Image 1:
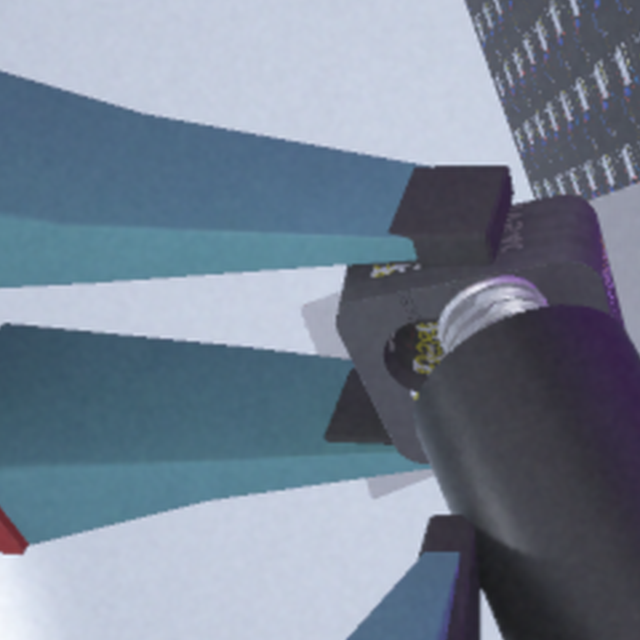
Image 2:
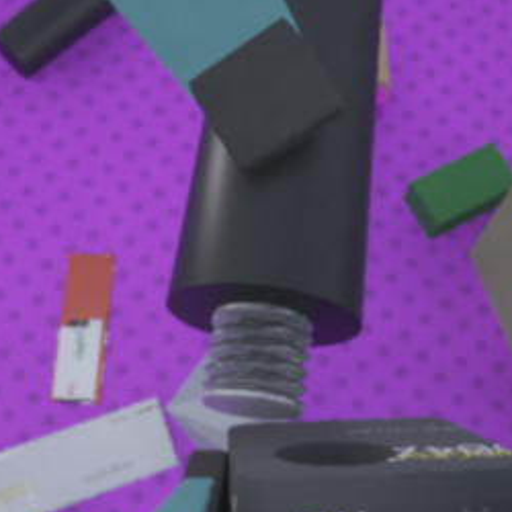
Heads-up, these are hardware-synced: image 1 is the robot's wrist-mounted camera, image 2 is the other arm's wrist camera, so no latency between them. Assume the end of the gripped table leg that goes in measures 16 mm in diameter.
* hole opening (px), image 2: [335, 452]
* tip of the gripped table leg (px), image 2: [251, 409]
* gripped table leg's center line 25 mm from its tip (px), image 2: [272, 254]

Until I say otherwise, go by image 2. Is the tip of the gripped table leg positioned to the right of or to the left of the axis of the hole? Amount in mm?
12 mm left

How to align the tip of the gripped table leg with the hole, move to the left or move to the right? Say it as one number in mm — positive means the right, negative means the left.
+12
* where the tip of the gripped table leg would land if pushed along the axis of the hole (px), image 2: [252, 440]
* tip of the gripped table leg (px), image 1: [489, 315]
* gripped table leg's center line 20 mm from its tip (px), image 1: [541, 423]
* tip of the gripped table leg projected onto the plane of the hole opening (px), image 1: [490, 293]
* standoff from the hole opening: 5 mm
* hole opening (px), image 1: [438, 359]

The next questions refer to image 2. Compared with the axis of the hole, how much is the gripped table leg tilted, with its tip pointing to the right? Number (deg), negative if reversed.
-8

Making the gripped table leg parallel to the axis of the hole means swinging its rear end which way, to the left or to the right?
left

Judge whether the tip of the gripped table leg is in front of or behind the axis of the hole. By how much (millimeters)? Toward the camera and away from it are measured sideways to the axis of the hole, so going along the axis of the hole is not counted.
10 mm behind

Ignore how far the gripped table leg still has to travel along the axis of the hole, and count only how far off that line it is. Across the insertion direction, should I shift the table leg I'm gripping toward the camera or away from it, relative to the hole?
I should shift it toward the camera.

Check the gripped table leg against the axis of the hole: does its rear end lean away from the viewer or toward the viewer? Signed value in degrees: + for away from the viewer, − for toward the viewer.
+20

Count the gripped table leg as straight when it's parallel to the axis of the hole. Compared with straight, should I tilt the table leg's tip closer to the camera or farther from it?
Farther from the camera.
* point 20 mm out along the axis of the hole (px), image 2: [333, 305]

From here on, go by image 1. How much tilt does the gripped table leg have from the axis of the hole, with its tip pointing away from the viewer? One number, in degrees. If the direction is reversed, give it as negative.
-3

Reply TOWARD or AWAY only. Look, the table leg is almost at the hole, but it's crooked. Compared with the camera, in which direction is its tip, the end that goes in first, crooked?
TOWARD
